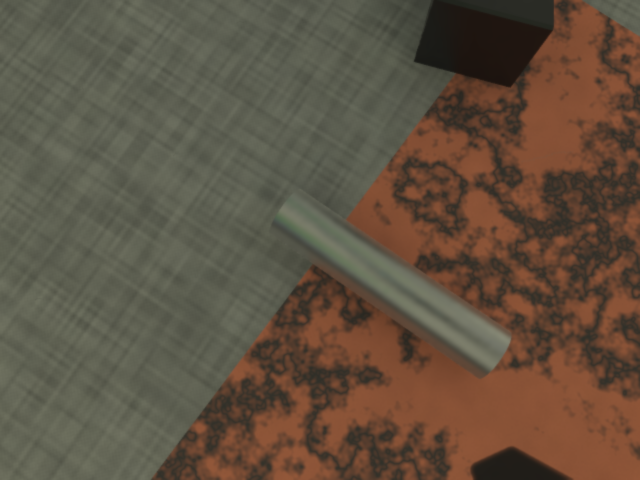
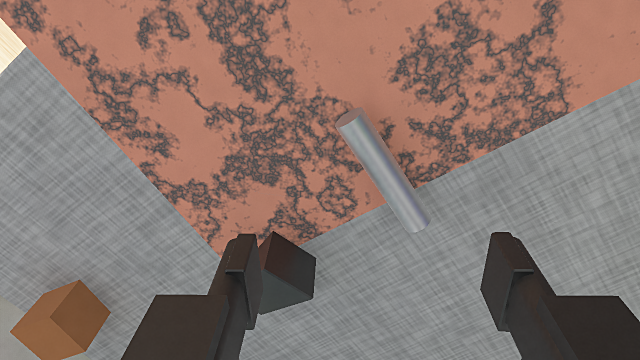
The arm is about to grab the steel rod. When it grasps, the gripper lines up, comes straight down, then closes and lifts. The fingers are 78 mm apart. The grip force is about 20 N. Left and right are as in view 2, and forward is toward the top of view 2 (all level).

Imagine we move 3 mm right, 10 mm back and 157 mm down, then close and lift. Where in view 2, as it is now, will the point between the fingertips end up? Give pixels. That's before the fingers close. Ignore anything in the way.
(358, 126)

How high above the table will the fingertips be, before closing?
8 mm

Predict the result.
It's held firmly, and lifts cleanly.

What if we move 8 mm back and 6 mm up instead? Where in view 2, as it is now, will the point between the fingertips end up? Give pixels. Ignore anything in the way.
(370, 292)

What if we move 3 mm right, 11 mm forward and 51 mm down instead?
(372, 168)

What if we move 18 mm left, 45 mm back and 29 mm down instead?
(321, 296)

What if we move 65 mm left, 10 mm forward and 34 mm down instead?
(208, 185)
